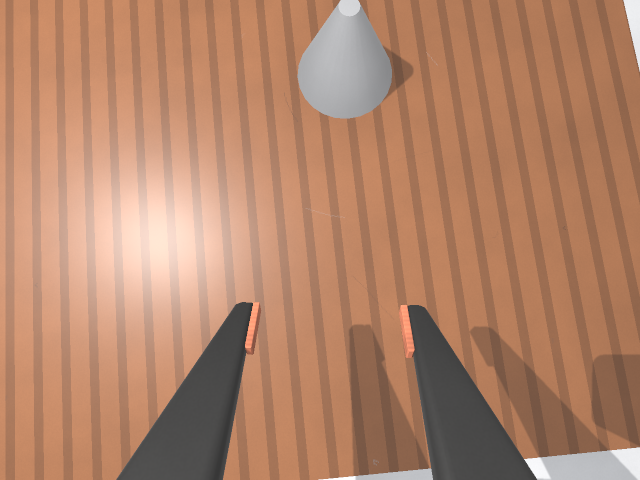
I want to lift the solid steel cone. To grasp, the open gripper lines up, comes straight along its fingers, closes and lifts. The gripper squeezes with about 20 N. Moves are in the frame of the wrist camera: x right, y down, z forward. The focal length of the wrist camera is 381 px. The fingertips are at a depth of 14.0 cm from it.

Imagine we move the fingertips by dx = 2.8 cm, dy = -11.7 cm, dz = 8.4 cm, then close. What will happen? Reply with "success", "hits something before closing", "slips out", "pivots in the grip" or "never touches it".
hits something before closing

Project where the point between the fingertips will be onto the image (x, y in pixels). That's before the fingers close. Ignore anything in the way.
(373, 82)

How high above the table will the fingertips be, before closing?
0.7 cm

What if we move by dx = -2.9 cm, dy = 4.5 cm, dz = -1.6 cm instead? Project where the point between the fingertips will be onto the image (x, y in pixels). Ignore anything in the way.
(241, 453)

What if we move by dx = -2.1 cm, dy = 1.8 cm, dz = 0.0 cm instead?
(271, 356)

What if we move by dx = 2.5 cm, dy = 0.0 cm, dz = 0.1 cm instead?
(396, 306)

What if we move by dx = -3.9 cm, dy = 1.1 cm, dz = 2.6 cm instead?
(238, 321)

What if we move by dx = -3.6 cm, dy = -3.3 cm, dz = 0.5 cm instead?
(234, 219)

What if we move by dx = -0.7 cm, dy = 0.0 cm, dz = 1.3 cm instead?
(312, 301)

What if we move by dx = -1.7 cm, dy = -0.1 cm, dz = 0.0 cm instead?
(282, 304)

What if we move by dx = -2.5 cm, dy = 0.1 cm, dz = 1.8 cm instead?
(268, 301)
